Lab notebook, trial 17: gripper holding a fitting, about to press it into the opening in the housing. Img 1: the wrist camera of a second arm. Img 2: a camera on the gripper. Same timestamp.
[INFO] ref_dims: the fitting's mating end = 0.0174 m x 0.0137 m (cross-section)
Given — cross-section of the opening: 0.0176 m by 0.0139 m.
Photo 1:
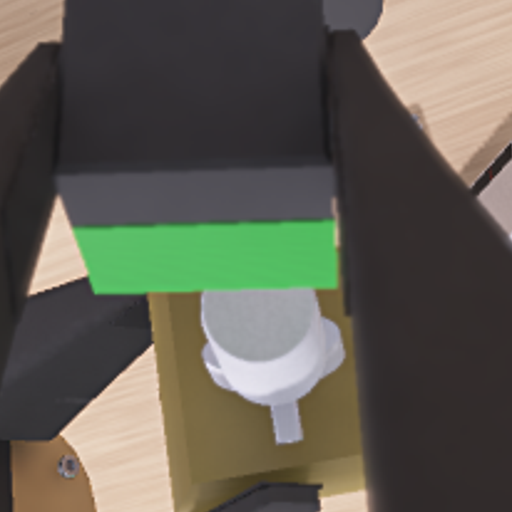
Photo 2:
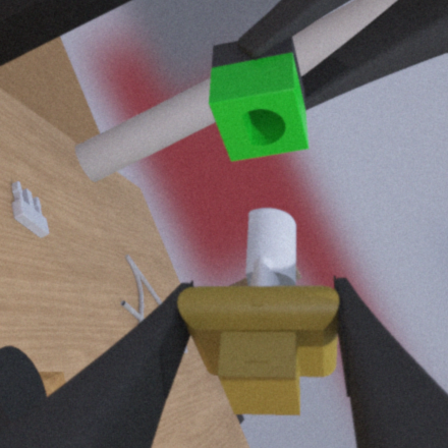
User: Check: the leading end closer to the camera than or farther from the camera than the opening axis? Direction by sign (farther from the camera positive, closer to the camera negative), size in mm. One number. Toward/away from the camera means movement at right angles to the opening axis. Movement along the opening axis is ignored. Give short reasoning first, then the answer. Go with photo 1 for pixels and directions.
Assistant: Photo 1: leading end at [258, 305], opening at [214, 179]
Photo 2: leading end at [267, 223], opening at [260, 127]
Let g be the gap along the axis, d the offset away from photo 1's camera, and s the offset to the right in photo 1
s ≈ 3.1 mm
In photo 1 it looks 19.0 mm out along the axis: 0.44 g - 0.9 d + 0.02 s = 19.0
In photo 2 it looks 29.4 mm out along the axis: 0.69 g + 0.06 d + 0.72 s = 29.4
Solving: g = 39.5 mm, d = -1.7 mm
=> -1.7
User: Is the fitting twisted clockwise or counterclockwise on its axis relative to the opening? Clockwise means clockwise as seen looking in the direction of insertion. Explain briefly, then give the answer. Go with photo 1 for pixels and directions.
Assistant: Across its leading end, its midline runs from [203, 315] to [312, 295]
Matched to the opening, that would run from [203, 307] to [313, 303]
So it's rolled about 8° clockwise
=> Clockwise
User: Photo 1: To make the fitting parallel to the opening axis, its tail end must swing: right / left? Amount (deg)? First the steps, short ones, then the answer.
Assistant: Leading end at [258, 305]
50 mm back along its center line: [289, 397]
If it were straight, that would be at [273, 412]
The difference has a component of 18.0 px right
At about 5.7 px/mm, that's 18.0 / 5.7 = 3.2 mm
Its tail end leans asin(3.2 / 50) = 4° that way, so its leading end points left
=> 4 degrees left
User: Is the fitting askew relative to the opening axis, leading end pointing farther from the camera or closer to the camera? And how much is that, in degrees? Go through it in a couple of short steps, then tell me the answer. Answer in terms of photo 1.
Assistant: Leading end at [258, 305]
50 mm back along its center line: [289, 397]
If it were straight, that would be at [273, 412]
The difference has a component of 11.9 px farther from the camera
At about 5.86 px/mm, that's 11.9 / 5.86 = 2.0 mm
Its tail end leans asin(2.0 / 50) = 2° that way, so its leading end points closer to the camera
=> 2 degrees closer
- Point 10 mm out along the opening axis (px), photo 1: [220, 213]
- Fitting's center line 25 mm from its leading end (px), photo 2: [265, 297]
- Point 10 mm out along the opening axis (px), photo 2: [260, 148]
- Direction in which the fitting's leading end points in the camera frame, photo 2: [0.05, -0.80, 0.60]
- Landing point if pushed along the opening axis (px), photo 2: [266, 133]
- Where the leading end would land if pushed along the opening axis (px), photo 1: [241, 189]
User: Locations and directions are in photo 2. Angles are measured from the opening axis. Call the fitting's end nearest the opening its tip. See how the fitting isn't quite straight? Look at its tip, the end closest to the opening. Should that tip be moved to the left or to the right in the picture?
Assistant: Left
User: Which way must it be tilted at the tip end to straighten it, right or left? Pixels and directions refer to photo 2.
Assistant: left
